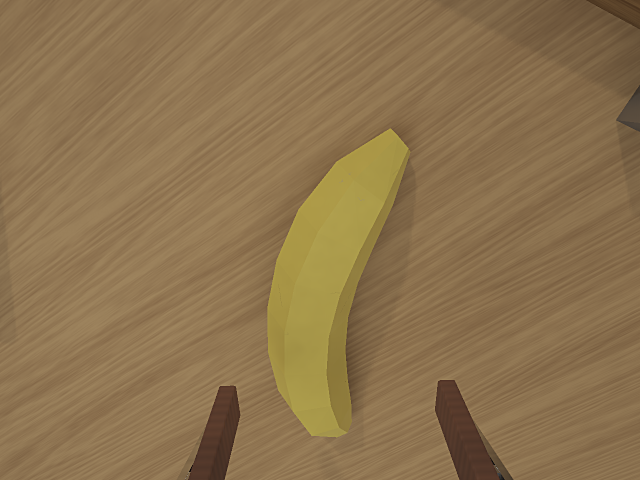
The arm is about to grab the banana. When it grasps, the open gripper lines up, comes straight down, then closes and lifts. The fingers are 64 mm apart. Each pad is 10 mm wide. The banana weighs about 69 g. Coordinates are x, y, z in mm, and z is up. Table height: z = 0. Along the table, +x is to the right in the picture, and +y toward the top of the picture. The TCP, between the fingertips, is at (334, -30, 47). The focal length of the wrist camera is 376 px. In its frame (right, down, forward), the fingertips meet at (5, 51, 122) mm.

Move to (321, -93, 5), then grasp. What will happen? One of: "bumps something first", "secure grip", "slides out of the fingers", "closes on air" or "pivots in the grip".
slides out of the fingers

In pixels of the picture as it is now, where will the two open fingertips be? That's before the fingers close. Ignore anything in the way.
(240, 432) and (370, 429)

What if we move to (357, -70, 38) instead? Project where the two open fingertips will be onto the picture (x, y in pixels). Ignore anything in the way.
(310, 460) and (476, 456)

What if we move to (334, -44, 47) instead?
(242, 430) and (430, 425)

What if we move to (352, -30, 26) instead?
(297, 357) and (468, 352)
